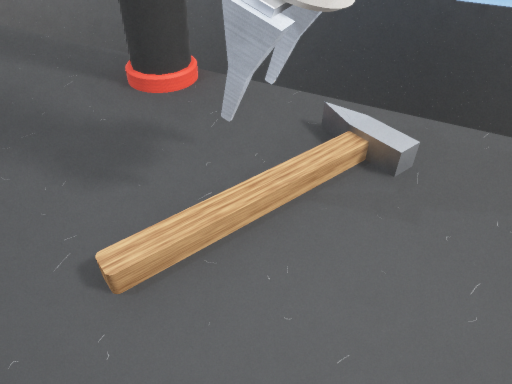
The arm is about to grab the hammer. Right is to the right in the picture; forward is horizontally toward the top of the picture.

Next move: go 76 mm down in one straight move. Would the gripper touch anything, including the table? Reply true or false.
true
